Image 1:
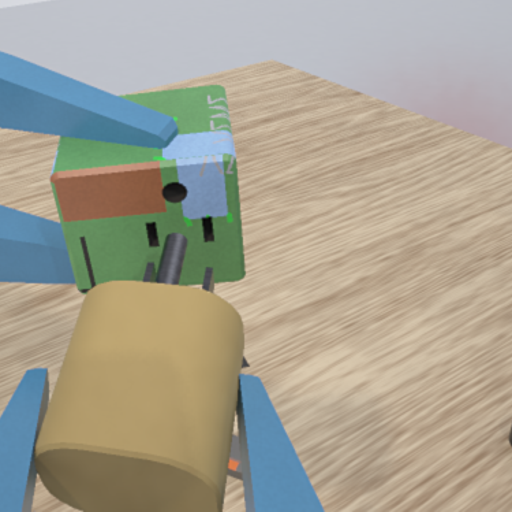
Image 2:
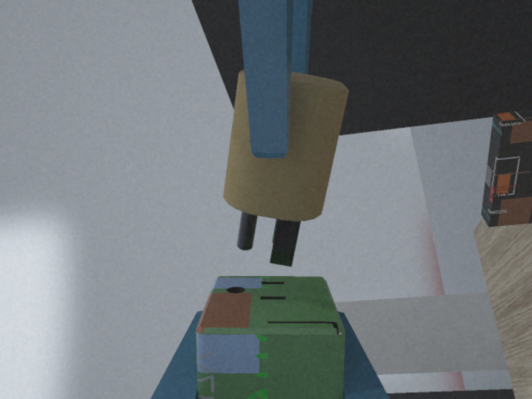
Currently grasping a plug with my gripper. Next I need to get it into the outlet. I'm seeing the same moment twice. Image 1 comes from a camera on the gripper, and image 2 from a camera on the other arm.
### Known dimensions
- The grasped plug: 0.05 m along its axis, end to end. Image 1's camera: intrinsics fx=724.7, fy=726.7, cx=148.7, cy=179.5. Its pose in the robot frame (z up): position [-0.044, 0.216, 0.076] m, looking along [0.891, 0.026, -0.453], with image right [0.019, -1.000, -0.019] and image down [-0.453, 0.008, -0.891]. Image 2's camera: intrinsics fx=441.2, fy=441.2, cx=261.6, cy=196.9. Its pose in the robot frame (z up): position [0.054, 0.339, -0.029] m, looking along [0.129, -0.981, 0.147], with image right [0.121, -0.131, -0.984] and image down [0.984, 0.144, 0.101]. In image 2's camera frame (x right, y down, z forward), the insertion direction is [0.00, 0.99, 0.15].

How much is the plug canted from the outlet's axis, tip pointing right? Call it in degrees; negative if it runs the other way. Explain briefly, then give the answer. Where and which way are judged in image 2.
Tip at (264, 251)
50 mm back along its center line: (294, 77)
If it were straight, that would be at (264, 75)
The difference has a component of 28.5 px right
At about 3.77 px/mm, that's 28.5 / 3.77 = 7.6 mm
Its back end leans asin(7.6 / 50) = 9° that way, so its tip points left
So: -9
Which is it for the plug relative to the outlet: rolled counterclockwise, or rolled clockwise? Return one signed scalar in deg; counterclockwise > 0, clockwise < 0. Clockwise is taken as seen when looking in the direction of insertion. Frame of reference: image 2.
-2
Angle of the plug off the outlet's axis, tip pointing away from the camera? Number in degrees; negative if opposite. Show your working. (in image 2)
If it were straight, the plug would be seen about 75° from end-on
It's seen about 63° from end-on
Its back end leans 75 - 63 = 12° toward the camera, so its tip points away from the camera
So: +12
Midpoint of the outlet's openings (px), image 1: (177, 214)
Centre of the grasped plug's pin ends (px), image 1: (179, 257)
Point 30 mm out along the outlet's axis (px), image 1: (180, 308)
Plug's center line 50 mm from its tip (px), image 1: (126, 490)
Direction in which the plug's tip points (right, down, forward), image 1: [0.20, -0.69, 0.70]
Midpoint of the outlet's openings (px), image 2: (255, 290)
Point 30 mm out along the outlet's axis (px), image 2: (255, 190)
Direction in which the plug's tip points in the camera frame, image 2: [-0.15, 0.92, 0.35]
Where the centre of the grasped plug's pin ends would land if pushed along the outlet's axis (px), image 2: (264, 290)
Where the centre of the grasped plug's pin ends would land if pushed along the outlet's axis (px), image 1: (178, 223)
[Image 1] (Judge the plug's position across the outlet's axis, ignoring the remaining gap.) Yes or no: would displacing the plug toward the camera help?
Yes
